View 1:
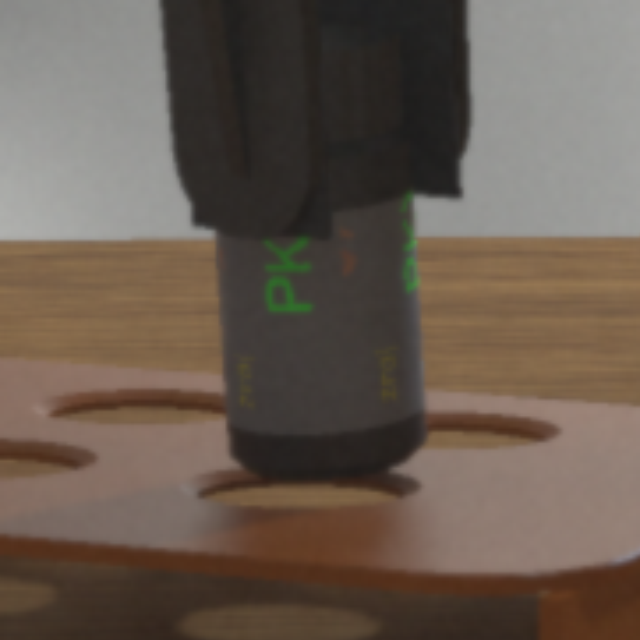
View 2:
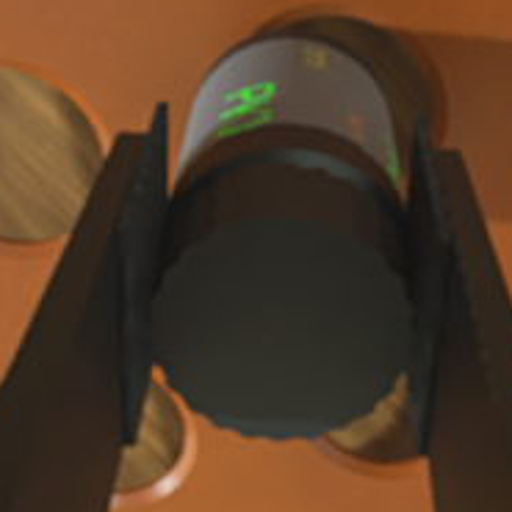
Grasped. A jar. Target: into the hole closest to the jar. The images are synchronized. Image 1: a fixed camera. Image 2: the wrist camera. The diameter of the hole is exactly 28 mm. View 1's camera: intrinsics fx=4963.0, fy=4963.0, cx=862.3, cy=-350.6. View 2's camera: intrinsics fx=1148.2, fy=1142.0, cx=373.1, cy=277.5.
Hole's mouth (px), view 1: [301, 485]
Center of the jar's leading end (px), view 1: [329, 459]
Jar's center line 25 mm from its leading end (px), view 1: [318, 275]
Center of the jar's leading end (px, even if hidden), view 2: [292, 118]
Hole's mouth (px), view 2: [333, 115]
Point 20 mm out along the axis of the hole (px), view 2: [319, 169]
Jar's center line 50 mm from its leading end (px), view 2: [283, 298]
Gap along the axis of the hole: 2.8 mm
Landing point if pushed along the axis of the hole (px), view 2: [294, 111]
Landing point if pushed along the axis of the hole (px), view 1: [328, 480]
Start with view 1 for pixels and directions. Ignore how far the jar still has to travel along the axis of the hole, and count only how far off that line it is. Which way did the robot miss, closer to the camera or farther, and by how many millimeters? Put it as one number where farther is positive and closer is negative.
+4.2 mm
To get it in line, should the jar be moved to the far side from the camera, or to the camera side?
To the camera side, 4.2 mm.
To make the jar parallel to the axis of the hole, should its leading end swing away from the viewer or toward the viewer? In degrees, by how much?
Toward, 4 degrees
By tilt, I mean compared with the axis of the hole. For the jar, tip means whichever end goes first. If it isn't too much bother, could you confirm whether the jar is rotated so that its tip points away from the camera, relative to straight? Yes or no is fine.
Yes
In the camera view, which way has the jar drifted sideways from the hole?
To the right
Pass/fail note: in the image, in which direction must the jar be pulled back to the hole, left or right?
Left
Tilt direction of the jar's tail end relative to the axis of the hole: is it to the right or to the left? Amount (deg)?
Left, 4 degrees
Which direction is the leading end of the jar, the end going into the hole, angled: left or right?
right
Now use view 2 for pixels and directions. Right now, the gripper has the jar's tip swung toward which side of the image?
Left
